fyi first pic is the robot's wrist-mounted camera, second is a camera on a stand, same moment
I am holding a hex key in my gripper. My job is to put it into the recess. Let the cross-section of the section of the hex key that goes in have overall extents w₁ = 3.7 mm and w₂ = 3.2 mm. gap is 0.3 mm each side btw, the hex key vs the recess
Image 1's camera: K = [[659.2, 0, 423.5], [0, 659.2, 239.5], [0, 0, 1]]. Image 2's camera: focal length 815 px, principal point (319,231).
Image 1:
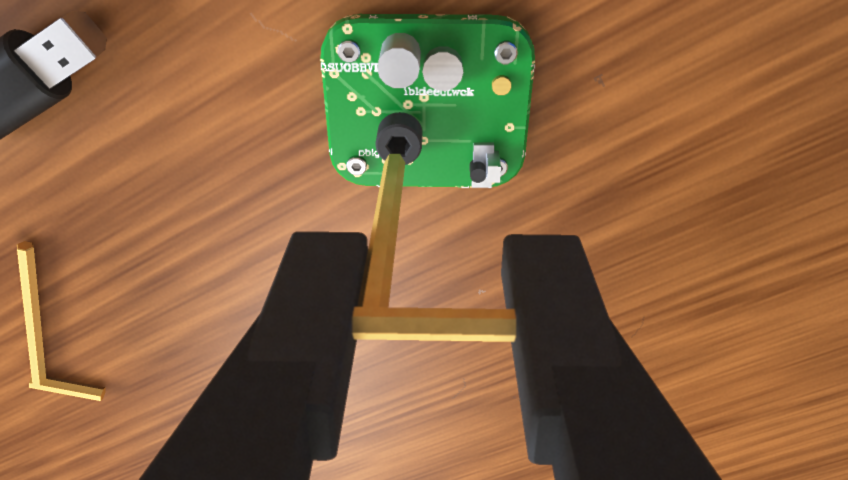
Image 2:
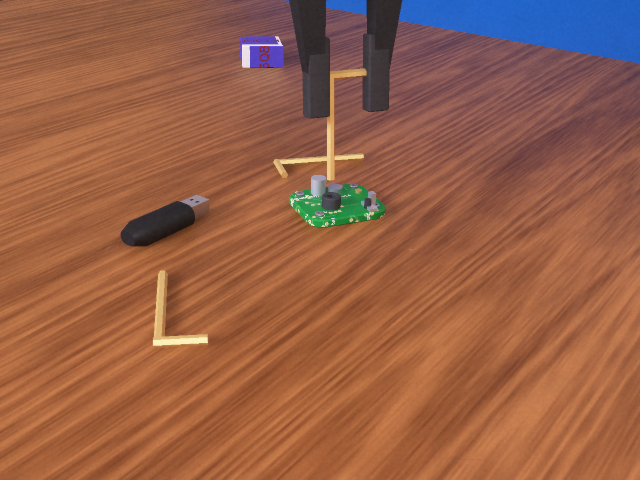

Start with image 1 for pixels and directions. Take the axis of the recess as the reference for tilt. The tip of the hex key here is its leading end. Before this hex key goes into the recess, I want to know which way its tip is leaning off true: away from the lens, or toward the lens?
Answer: Away from the lens
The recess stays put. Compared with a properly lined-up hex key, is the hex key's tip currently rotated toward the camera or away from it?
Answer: The tip is rotated 6° away from the camera.
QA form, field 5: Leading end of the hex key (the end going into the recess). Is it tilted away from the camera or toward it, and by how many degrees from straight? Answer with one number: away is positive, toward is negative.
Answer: 6°
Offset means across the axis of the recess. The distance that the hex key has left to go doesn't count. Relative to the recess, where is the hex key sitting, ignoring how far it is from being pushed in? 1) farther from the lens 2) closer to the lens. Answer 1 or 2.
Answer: 2
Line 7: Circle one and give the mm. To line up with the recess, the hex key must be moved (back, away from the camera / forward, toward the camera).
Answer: Back, away from the camera, 0.8 mm
